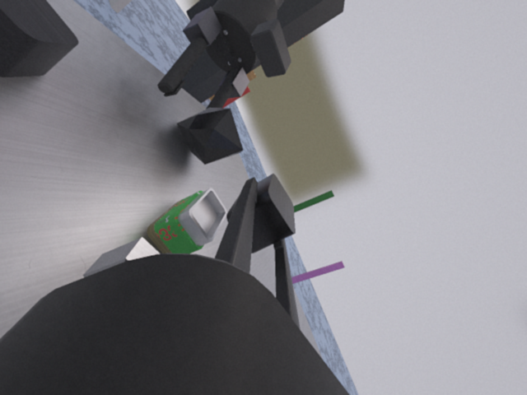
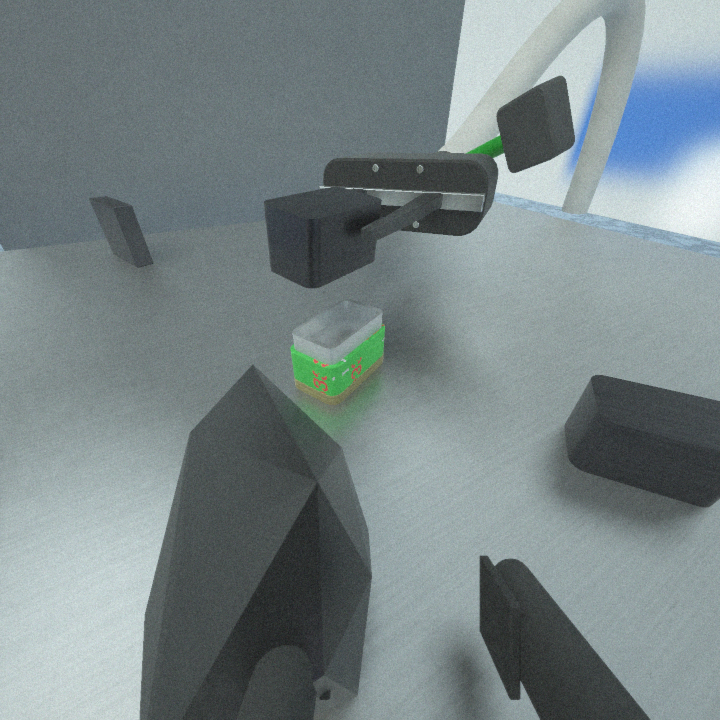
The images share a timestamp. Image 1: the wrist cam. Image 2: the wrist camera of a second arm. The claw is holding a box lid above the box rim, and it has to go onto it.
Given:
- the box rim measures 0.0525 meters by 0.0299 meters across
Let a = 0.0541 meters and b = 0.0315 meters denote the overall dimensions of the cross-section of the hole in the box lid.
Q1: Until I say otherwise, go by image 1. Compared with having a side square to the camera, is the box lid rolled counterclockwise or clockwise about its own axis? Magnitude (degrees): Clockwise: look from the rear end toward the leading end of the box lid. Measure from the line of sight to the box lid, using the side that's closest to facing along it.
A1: Counterclockwise, 18 degrees
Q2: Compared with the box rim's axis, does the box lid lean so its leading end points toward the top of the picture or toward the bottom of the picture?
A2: Down
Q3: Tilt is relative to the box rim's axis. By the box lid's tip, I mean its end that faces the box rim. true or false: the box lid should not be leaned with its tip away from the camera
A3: true
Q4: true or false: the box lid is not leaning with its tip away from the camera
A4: false
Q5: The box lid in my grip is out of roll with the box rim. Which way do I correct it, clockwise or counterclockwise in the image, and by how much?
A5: Counterclockwise, by 3°.
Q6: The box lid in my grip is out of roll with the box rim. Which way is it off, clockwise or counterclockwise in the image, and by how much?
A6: Clockwise, by 3°.
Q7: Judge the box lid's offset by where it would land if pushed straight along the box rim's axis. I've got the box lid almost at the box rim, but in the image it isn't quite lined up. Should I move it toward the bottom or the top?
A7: top
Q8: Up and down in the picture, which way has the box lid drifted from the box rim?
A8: Down
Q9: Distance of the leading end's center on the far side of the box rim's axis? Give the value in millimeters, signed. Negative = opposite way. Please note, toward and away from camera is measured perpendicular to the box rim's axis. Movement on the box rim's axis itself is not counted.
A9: -2
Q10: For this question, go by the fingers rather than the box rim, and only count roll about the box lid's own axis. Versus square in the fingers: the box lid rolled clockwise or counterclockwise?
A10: Clockwise
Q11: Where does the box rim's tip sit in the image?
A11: (211, 212)
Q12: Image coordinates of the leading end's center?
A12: (247, 219)
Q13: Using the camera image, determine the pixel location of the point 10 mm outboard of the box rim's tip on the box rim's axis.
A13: (220, 207)
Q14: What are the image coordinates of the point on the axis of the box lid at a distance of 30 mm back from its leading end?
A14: (279, 201)
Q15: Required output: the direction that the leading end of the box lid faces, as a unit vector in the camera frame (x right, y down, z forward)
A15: [-0.84, 0.47, 0.28]
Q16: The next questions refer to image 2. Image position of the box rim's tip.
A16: (339, 320)
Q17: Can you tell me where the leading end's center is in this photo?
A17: (325, 263)
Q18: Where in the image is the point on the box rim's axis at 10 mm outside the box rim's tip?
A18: (339, 305)
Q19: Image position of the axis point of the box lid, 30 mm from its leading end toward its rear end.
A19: (326, 207)
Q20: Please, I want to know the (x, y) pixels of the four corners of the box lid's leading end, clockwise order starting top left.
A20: (264, 268), (335, 242), (379, 259), (312, 291)
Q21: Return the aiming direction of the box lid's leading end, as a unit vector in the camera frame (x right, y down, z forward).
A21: [-0.08, 0.76, 0.64]
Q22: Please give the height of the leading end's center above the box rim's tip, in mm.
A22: 28 mm
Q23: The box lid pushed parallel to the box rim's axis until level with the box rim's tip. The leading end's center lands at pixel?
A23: (327, 308)
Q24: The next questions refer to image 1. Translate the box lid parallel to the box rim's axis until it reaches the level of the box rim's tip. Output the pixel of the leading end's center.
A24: (218, 231)
